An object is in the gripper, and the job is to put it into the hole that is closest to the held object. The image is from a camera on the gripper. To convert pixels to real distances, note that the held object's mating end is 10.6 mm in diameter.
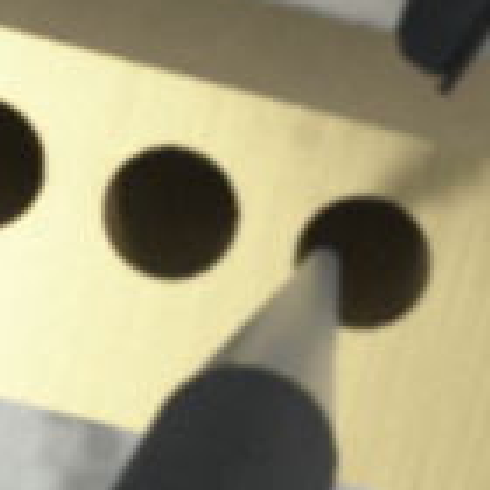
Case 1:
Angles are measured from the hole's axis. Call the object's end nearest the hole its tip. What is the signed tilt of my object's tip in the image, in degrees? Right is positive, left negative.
4°

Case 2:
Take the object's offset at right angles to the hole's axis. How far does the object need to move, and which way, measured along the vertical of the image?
1.9 mm toward the bottom

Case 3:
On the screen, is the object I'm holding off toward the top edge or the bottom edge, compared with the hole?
top

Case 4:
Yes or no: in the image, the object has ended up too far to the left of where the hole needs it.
Yes
